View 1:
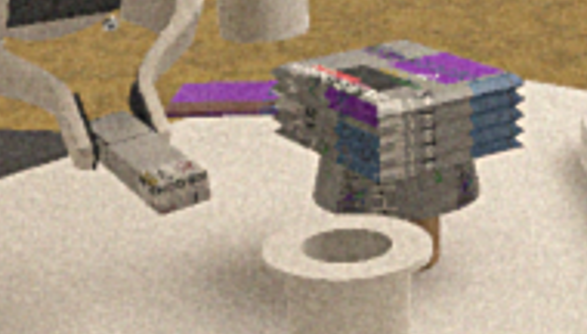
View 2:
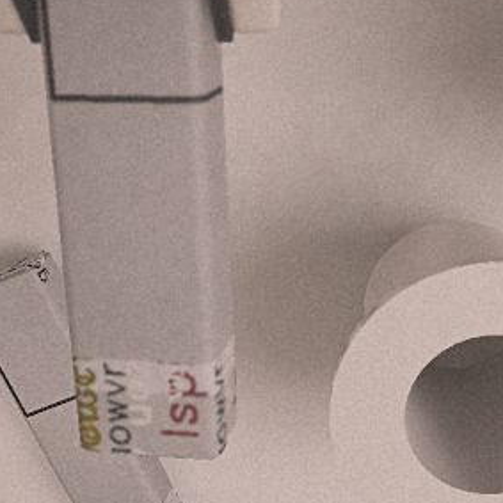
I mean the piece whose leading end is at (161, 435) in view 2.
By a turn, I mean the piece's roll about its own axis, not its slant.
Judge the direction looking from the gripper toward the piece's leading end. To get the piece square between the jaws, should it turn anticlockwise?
yes
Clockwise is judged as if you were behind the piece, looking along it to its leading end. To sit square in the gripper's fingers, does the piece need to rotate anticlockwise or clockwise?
anticlockwise
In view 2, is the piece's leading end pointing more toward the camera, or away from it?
away
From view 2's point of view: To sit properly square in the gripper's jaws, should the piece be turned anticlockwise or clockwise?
anticlockwise
